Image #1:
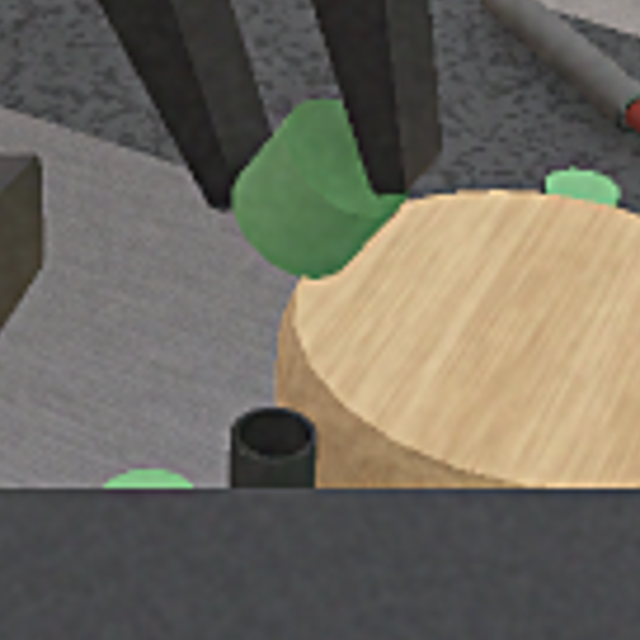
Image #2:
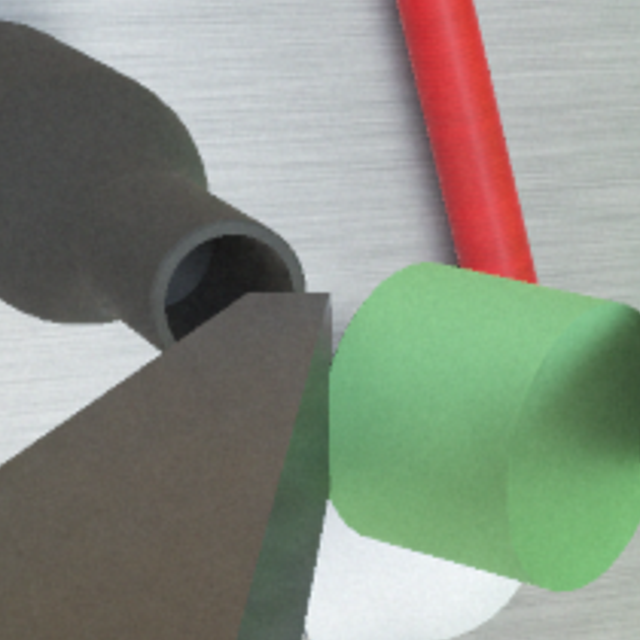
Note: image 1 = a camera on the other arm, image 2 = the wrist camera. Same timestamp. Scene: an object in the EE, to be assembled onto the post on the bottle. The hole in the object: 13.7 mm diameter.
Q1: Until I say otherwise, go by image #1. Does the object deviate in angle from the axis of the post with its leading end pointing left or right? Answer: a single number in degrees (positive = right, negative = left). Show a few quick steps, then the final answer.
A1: Leading end at (292, 221)
10 mm back along its center line: (332, 175)
If it were straight, that would be at (297, 153)
The difference has a component of 36.0 px right
At about 8.02 px/mm, that's 36.0 / 8.02 = 4.5 mm
Its tail end leans asin(4.5 / 10) = 27° that way, so its leading end points left
Answer: -27

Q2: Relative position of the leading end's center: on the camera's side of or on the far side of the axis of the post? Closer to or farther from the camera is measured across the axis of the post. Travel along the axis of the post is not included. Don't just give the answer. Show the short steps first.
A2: Image #1: leading end at (292, 221), post at (274, 433)
Image #2: leading end at (403, 400), post at (229, 300)
Let g be the gap along the axis, d the offset away from image #1's camera, and s the offset to the right in image #1
s ≈ 0.5 mm
In image #1 it looks 26.8 mm out along the axis: 0.78 g + 0.63 d = 26.8
In image #2 it looks 12.5 mm out along the axis: 0.39 g - 0.82 d + 0.42 s = 12.5
Solving: g = 33.6 mm, d = 1.0 mm
Answer: Far side

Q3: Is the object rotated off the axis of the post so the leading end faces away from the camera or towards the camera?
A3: Away
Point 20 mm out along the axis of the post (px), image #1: (282, 313)
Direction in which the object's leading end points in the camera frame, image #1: [-0.52, 0.57, 0.64]
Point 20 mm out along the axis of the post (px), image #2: (327, 367)
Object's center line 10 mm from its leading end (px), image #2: (535, 433)
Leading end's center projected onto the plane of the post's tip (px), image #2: (229, 283)
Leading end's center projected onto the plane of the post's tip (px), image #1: (278, 428)
